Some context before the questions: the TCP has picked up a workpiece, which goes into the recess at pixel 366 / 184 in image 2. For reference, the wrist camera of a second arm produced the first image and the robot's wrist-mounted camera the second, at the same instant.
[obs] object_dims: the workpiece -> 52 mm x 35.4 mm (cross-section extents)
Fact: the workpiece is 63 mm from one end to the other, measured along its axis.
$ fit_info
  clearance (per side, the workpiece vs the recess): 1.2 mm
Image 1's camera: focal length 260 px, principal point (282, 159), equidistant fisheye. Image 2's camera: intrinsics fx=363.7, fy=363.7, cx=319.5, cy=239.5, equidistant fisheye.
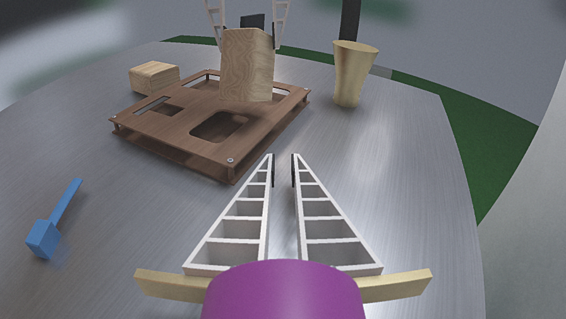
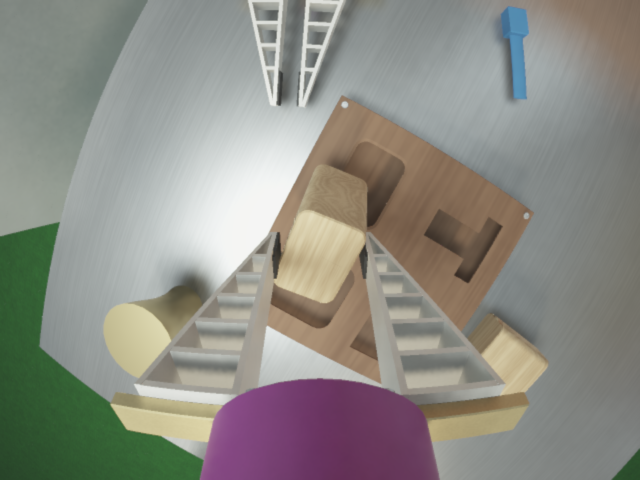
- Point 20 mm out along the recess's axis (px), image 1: (218, 105)
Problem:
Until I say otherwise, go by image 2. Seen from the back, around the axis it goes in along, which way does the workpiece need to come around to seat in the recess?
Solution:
Clockwise
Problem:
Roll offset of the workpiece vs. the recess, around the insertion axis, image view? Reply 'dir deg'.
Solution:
ccw 5
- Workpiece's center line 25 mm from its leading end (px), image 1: (248, 73)
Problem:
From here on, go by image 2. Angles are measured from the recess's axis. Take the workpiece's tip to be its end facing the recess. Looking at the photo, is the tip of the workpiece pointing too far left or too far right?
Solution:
It's pointing too far right.
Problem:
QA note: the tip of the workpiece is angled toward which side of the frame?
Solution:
Right
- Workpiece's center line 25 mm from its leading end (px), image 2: (325, 224)
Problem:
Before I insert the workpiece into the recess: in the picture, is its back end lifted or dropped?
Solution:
Dropped
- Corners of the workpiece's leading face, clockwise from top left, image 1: (217, 100), (242, 98), (272, 100), (252, 102)
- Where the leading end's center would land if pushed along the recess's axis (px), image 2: (331, 202)
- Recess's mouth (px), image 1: (219, 124)
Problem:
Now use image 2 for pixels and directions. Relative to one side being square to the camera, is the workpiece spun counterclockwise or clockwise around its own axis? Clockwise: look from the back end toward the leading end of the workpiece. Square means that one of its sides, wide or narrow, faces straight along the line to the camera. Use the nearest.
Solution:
Clockwise
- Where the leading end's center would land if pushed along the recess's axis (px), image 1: (246, 117)
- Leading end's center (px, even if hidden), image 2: (329, 205)
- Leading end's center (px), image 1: (246, 100)
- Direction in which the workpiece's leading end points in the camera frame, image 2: [0.12, -0.53, 0.84]
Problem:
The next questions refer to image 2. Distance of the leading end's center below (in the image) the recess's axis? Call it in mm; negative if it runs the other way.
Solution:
13.2
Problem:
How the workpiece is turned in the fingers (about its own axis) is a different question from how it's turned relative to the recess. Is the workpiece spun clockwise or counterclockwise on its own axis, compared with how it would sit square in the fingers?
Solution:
Clockwise
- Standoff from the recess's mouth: 18.9 mm
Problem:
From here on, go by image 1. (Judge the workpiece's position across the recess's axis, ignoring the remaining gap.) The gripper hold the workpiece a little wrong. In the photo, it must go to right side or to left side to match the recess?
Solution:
Left side
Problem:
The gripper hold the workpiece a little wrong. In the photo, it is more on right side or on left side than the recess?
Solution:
Right side
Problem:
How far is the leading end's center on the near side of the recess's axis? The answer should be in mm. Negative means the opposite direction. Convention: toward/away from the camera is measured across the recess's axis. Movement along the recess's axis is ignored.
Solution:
-10.6
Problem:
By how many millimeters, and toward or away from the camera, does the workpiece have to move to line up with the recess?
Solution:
10.6 mm toward the camera.
